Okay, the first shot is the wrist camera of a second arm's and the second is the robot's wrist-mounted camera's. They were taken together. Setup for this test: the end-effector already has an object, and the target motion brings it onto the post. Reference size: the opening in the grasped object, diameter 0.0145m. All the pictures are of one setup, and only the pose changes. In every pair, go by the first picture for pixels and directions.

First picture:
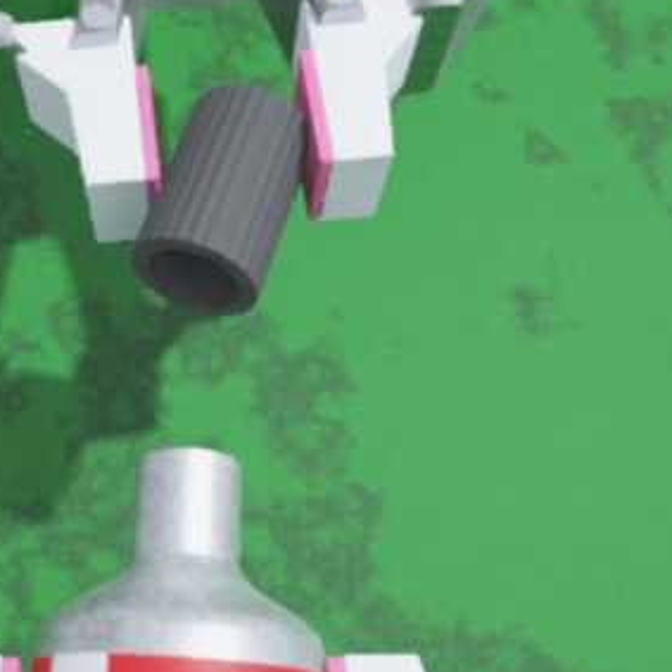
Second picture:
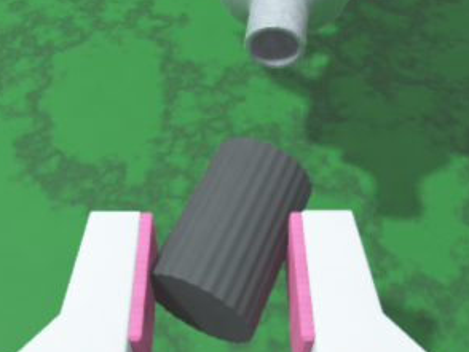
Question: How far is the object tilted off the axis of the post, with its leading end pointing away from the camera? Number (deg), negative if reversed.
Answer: -1
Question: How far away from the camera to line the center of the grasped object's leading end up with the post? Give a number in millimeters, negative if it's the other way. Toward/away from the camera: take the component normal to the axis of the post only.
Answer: -4.4
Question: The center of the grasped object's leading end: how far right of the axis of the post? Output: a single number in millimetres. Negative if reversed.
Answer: -0.7
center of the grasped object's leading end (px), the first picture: (193, 279)

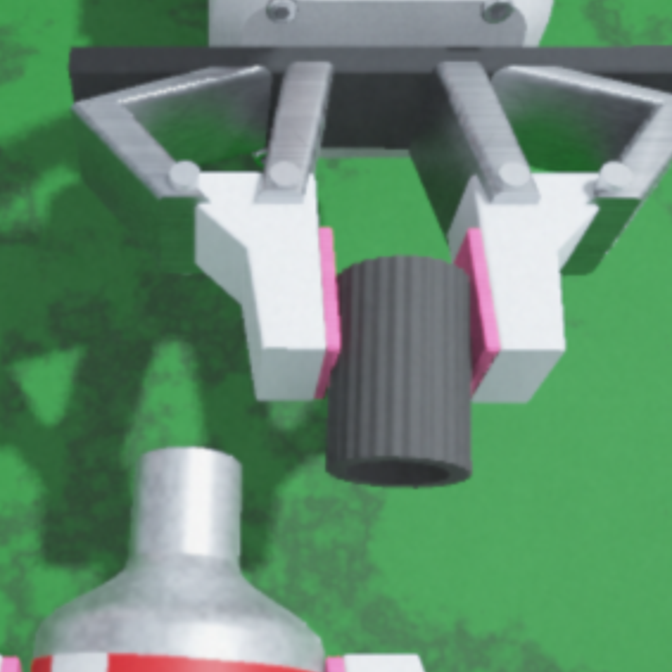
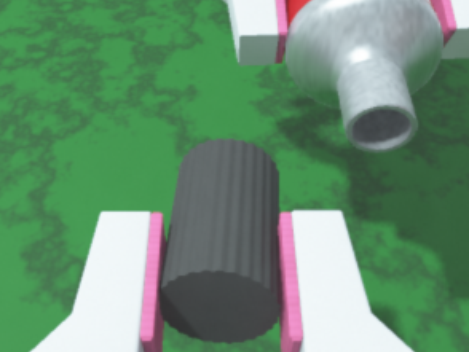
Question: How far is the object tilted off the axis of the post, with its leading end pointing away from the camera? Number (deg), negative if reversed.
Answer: 5
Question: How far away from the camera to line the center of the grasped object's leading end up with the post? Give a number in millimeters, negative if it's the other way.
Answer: -13.5
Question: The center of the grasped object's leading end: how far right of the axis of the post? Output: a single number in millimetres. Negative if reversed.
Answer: 28.0
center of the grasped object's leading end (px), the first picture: (397, 473)

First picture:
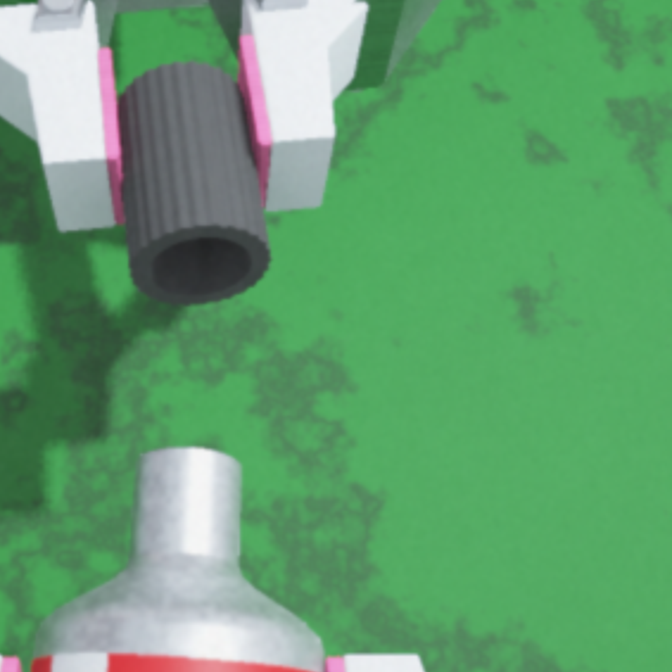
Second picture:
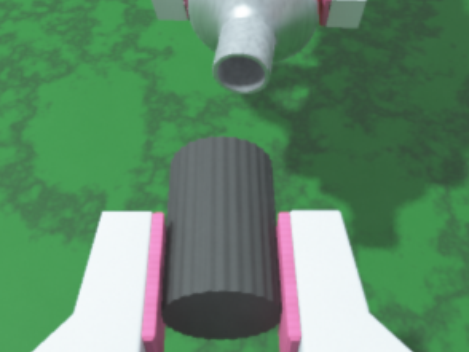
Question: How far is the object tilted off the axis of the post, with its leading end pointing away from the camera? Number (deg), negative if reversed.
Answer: -3
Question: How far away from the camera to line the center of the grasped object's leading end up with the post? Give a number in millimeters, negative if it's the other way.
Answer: 1.6
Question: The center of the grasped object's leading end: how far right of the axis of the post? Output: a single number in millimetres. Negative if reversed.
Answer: 0.3
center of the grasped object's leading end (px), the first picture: (200, 268)

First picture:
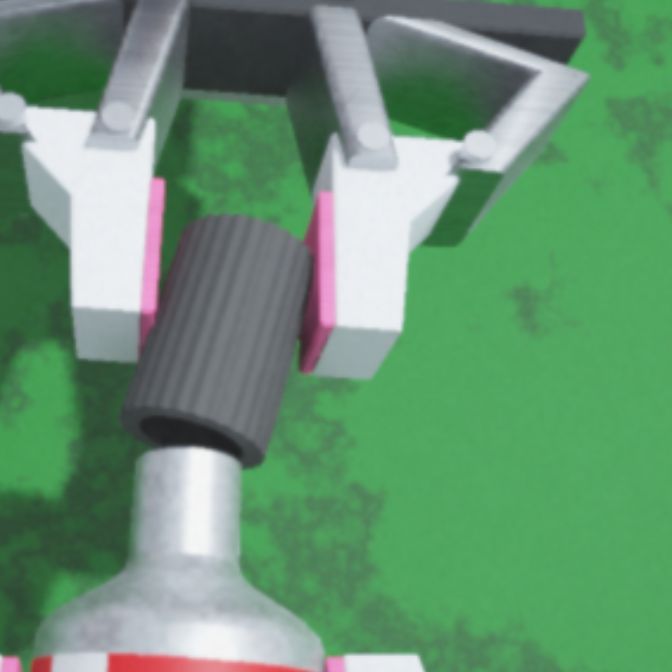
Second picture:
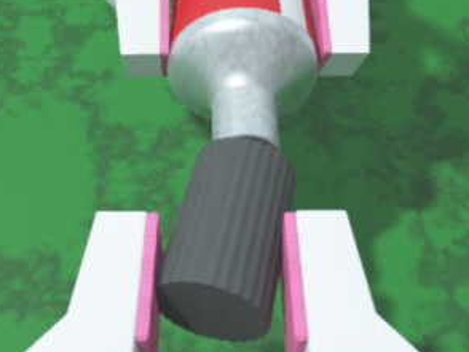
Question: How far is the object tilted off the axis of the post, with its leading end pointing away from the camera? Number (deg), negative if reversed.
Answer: 1
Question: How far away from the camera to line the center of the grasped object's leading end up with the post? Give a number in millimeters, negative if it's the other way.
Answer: 0.0
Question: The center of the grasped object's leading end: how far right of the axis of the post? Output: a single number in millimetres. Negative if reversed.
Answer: 0.2
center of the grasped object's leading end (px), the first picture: (190, 439)

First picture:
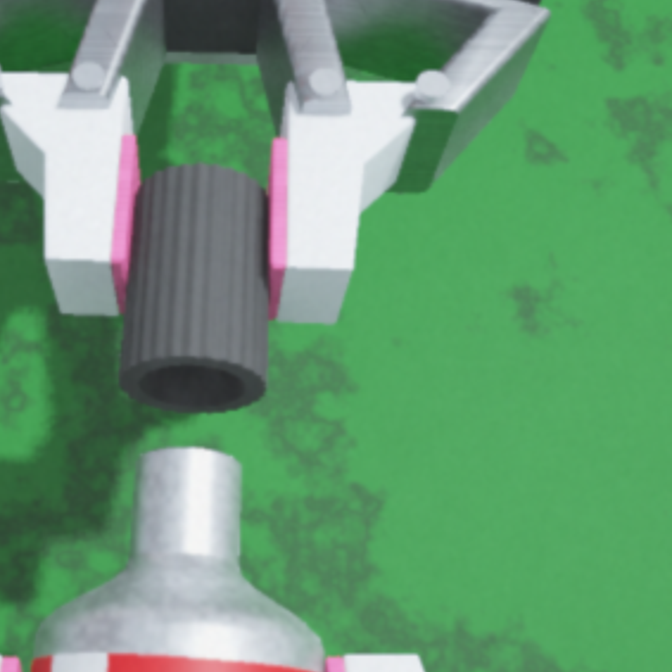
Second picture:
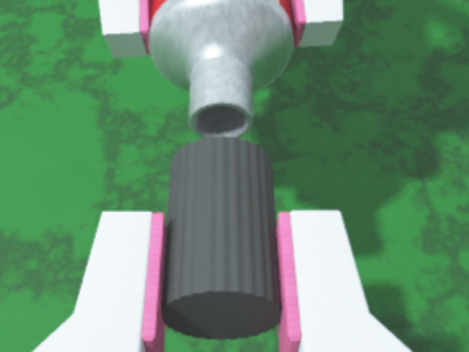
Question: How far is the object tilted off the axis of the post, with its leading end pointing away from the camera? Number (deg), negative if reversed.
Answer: 0
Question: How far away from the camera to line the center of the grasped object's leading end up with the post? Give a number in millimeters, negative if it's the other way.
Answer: 0.0
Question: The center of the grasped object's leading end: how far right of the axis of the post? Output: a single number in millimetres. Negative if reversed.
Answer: 0.0
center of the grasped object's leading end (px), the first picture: (192, 387)
